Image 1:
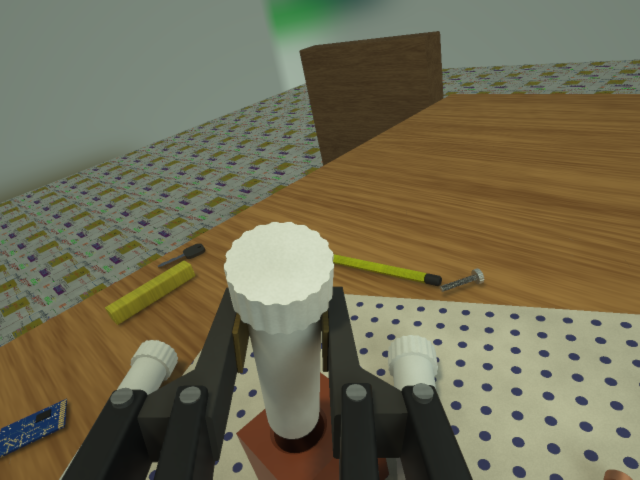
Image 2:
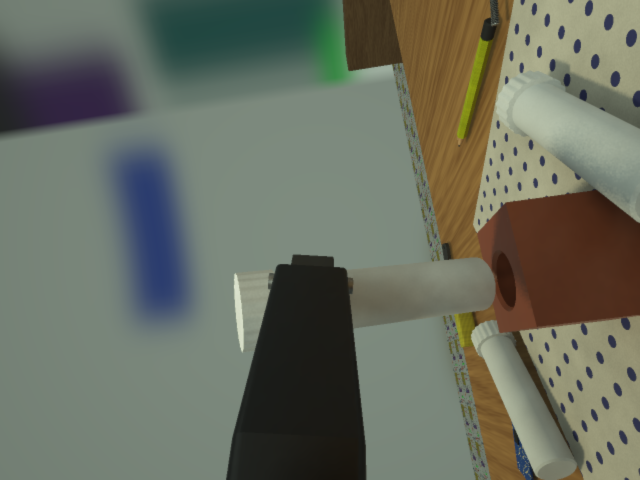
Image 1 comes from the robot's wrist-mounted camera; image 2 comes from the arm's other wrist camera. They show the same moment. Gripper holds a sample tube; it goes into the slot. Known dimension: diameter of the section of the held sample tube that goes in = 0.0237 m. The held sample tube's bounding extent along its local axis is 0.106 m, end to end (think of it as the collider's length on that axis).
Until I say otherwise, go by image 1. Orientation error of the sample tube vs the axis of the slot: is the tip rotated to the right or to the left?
left
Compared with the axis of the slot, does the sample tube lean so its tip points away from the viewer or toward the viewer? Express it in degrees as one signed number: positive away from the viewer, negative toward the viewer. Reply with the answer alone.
19.4
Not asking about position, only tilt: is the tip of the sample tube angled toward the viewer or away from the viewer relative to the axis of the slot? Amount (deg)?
away, 19.4 deg
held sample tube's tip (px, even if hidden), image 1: (293, 412)
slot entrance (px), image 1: (298, 426)
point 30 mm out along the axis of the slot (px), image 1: (282, 383)
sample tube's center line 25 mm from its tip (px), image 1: (291, 388)
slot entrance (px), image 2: (503, 280)
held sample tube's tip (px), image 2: (479, 283)
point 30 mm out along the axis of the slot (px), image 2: (435, 288)
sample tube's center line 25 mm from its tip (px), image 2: (430, 289)
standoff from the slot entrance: 1.0 cm
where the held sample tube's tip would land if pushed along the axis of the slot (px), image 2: (503, 280)
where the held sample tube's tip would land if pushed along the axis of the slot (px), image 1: (298, 426)
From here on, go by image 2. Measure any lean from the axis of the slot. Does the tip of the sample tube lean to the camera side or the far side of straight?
It leans to the far side, by 20.1°.
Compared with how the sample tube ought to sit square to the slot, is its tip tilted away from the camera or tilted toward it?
Away from the camera
